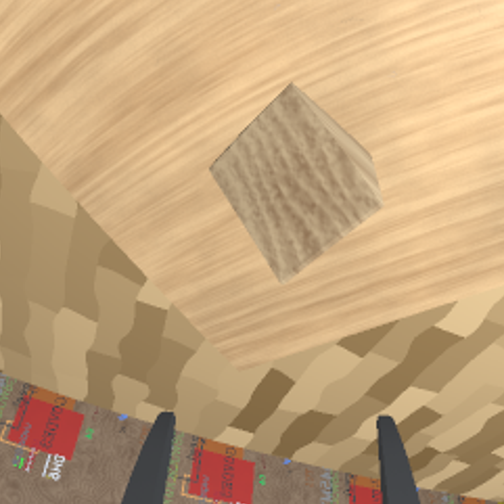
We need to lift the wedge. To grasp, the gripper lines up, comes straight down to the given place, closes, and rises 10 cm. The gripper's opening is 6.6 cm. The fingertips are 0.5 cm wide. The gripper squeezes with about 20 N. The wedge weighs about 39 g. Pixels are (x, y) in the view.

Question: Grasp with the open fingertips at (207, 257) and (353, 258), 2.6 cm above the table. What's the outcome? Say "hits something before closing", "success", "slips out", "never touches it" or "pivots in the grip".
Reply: slips out
